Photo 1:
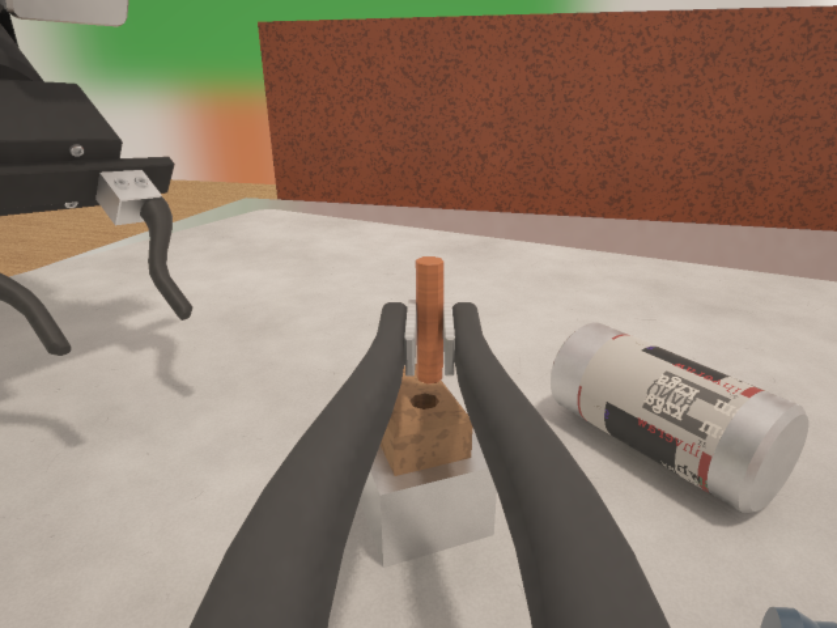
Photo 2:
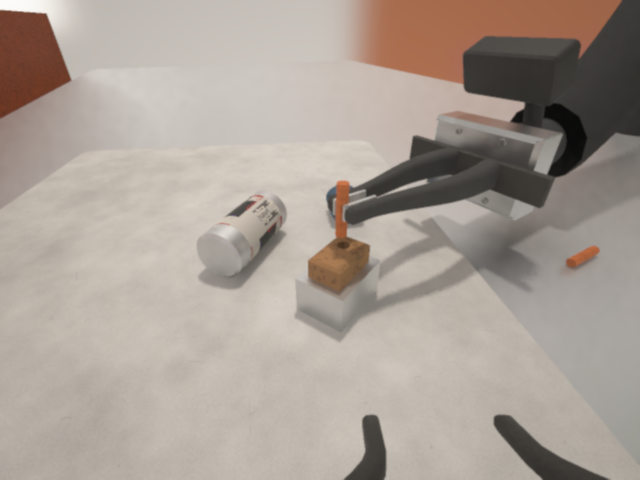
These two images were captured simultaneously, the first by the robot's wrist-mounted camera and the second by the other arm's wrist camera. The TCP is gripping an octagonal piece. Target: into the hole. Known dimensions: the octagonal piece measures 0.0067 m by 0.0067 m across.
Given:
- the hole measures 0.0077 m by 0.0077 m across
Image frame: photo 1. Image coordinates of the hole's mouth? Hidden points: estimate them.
[424, 401]
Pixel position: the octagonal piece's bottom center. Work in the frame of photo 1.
[429, 377]
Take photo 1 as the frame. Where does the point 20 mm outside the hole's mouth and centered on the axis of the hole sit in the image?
[424, 335]
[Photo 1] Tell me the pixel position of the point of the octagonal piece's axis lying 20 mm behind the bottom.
[429, 310]
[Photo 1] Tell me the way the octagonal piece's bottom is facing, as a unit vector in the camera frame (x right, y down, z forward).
[0.00, 0.91, 0.41]
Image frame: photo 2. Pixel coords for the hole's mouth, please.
[343, 245]
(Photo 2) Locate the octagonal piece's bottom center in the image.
[340, 235]
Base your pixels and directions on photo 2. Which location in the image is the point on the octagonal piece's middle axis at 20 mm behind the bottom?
[342, 205]
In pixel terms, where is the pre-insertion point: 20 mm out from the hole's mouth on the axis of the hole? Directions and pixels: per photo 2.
[345, 216]
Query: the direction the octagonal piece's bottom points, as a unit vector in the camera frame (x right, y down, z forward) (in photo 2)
[0.00, 0.84, 0.55]
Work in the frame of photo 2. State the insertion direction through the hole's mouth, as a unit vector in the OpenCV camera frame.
[0.00, 0.84, 0.55]
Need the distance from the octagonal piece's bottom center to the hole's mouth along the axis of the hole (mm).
7 mm
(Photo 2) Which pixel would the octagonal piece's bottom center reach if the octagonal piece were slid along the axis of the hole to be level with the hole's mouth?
[340, 244]
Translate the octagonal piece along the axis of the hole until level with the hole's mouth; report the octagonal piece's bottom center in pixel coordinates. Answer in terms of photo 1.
[429, 398]
